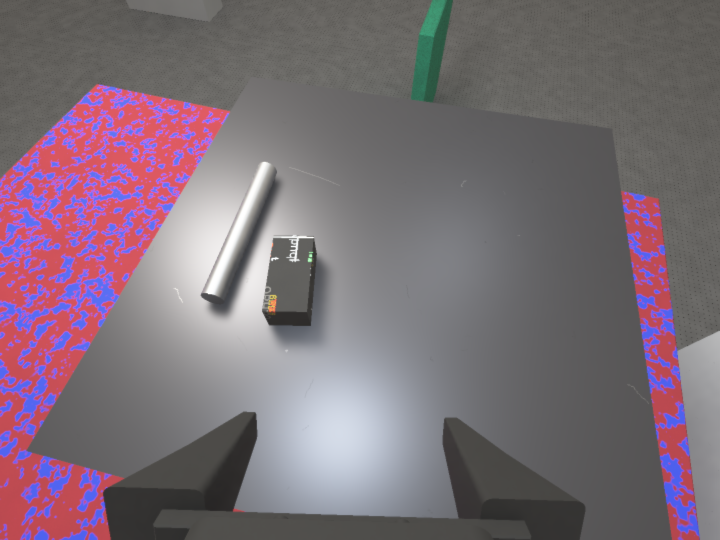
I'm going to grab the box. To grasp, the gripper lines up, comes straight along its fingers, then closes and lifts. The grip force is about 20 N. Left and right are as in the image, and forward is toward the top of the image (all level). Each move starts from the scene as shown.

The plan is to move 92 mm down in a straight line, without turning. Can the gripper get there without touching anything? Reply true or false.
true

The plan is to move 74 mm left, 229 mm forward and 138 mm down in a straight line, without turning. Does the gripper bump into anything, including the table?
Yes

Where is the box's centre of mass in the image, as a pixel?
[291, 279]

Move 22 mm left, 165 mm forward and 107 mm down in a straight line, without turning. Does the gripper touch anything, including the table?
Yes.

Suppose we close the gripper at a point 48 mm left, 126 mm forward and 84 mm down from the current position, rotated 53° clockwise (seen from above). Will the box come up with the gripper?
Yes

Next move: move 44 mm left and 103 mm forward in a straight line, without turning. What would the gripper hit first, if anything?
Nothing

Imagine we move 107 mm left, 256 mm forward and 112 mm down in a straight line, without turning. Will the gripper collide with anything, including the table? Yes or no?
Yes

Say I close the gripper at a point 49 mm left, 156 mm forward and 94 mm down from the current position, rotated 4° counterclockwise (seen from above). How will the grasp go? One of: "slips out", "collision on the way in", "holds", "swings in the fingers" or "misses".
collision on the way in

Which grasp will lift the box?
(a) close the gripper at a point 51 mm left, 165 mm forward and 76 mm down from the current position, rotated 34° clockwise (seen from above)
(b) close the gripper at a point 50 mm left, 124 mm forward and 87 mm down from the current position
(b)
